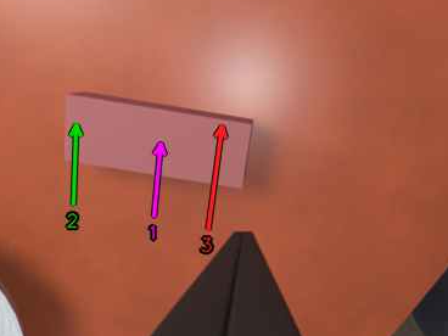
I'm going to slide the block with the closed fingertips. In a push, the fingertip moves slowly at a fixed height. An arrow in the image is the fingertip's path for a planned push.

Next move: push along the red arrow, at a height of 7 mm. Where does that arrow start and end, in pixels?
From (208, 228) to (222, 126)

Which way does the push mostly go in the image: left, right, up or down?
up

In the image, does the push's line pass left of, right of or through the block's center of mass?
Right of it

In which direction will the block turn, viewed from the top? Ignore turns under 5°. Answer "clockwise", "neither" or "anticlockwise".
anticlockwise
